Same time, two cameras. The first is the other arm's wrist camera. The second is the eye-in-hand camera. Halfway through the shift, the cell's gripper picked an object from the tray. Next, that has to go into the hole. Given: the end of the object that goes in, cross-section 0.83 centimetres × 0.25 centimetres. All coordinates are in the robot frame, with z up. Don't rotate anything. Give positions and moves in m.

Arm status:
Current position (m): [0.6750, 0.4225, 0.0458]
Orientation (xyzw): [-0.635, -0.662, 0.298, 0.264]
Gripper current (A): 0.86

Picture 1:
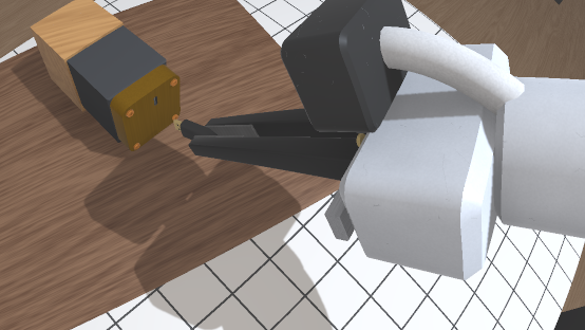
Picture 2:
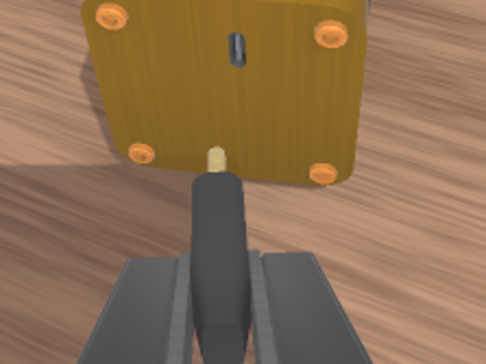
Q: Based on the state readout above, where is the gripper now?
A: [0.6750, 0.4225, 0.0458]
